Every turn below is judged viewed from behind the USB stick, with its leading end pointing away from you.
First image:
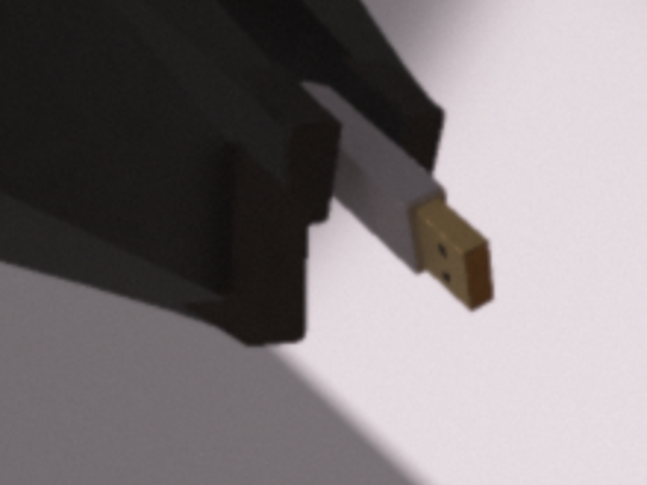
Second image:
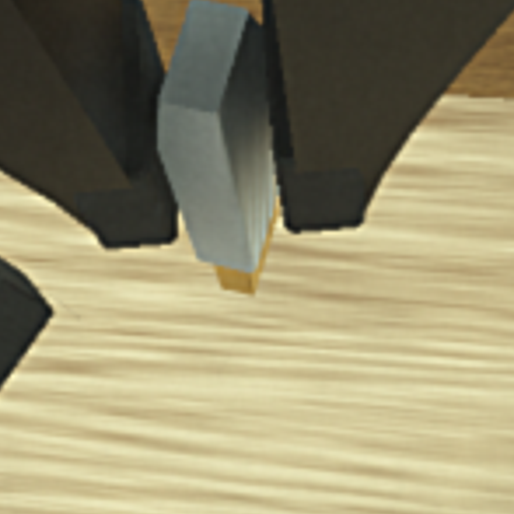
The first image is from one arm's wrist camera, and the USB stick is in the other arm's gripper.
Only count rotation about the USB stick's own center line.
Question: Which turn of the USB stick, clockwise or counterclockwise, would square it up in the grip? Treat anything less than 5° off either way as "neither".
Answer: counterclockwise
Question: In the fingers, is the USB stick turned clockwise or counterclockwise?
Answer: clockwise
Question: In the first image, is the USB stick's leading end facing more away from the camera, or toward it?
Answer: toward
